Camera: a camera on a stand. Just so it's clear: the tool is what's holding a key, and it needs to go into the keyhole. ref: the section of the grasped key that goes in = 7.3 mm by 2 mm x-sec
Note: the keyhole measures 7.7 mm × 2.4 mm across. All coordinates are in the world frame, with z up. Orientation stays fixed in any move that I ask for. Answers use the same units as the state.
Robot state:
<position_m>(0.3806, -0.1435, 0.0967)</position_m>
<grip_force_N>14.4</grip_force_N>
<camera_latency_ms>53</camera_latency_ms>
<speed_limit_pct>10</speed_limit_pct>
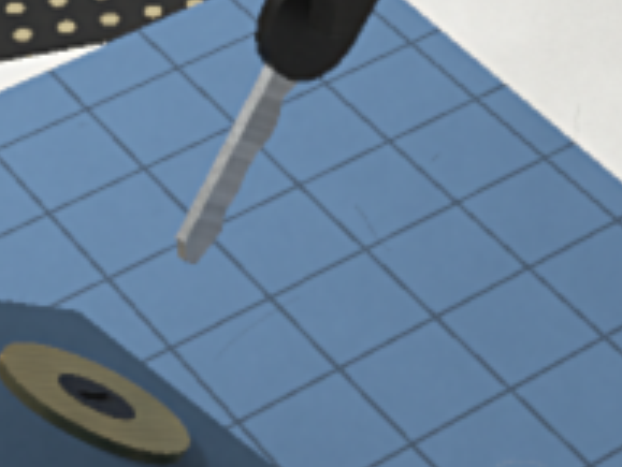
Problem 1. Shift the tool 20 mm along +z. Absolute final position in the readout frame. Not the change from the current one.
(0.3806, -0.1435, 0.1167)
